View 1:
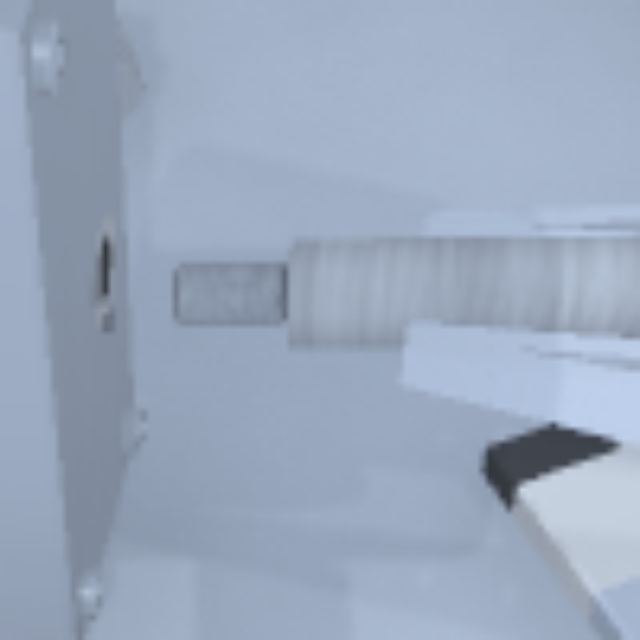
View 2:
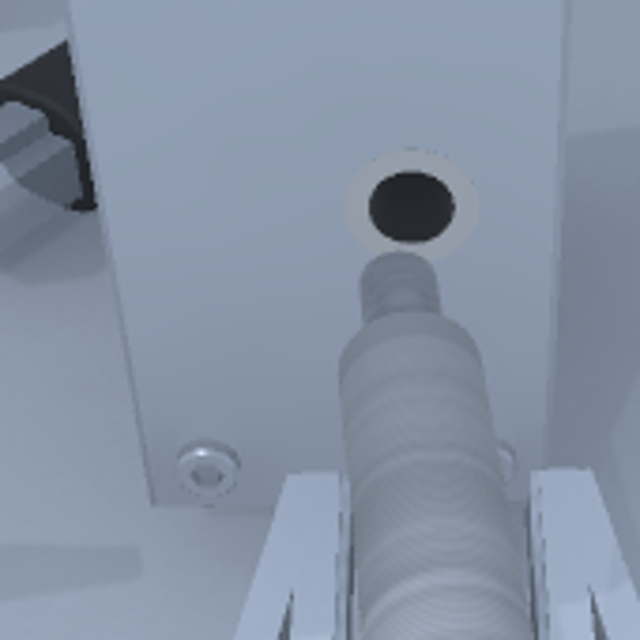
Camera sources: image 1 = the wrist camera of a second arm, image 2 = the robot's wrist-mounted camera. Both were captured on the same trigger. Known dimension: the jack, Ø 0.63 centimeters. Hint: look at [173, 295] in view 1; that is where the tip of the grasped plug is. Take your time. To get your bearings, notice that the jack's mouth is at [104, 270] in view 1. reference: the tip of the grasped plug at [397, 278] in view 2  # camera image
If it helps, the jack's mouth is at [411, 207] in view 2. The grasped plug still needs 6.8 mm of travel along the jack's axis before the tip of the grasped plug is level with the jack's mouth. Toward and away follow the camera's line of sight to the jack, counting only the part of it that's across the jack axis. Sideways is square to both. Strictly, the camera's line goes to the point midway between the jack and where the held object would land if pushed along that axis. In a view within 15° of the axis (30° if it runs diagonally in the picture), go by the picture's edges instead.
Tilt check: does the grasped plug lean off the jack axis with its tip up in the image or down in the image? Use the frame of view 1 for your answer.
Down

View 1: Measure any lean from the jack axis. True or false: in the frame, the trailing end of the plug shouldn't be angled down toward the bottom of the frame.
False
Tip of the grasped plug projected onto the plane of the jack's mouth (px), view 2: [397, 221]
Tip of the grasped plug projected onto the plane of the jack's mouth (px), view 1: [102, 288]
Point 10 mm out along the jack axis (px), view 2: [411, 292]
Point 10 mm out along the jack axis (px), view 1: [209, 281]
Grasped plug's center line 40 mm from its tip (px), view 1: [607, 292]
